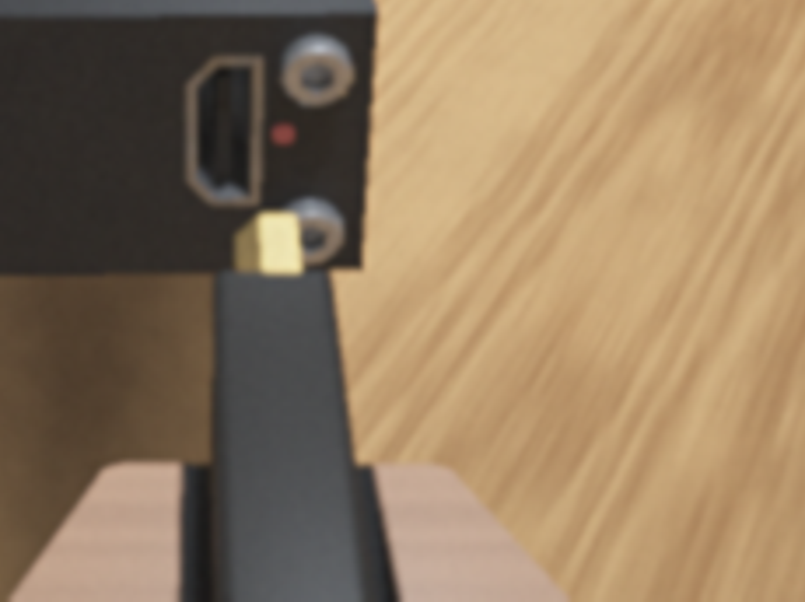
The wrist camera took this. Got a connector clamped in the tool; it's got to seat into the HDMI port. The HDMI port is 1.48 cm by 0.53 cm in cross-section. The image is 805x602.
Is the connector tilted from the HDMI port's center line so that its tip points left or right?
right
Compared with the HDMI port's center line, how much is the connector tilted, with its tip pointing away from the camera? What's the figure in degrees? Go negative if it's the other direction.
-1.4
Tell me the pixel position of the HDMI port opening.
[224, 132]
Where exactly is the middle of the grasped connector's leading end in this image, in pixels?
[263, 282]
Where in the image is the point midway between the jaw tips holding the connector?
[276, 482]
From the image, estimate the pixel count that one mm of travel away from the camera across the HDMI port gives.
9.0
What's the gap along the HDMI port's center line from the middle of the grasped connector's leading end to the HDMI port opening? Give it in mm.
19.3 mm
